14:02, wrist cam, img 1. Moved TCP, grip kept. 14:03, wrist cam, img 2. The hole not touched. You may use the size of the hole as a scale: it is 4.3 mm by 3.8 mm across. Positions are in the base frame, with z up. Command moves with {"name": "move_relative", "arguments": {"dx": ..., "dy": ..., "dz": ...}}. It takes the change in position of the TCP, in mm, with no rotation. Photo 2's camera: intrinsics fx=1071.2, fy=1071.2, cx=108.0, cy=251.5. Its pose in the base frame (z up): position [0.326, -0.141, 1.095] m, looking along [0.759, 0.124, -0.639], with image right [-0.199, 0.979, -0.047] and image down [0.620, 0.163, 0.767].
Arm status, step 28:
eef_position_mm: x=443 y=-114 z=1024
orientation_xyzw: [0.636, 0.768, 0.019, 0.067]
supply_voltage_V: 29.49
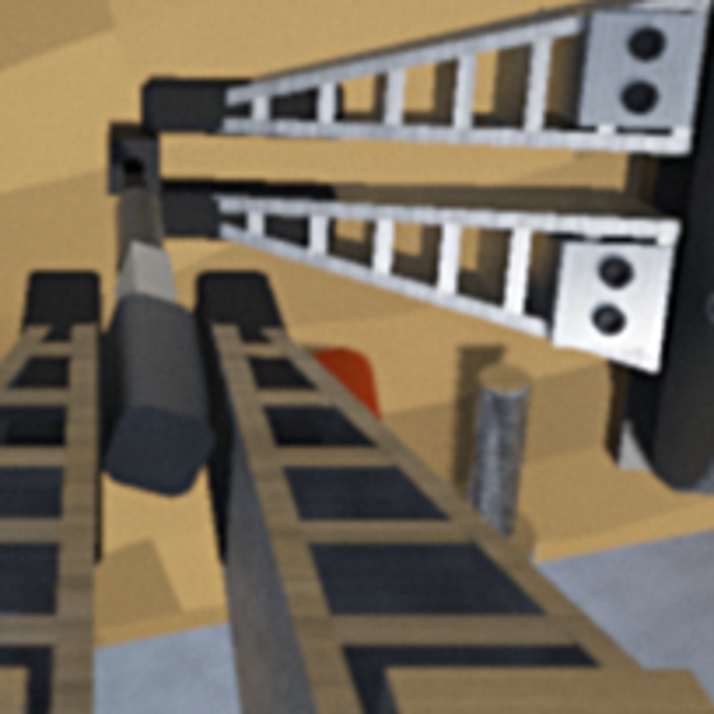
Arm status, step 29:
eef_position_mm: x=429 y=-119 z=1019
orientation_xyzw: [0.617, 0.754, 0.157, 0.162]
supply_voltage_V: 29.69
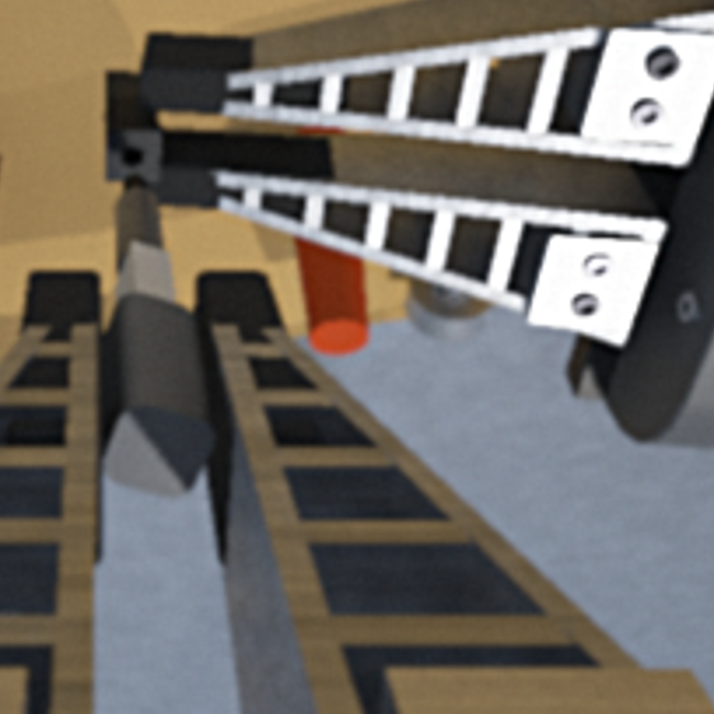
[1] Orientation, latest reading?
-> [0.617, 0.754, 0.157, 0.162]
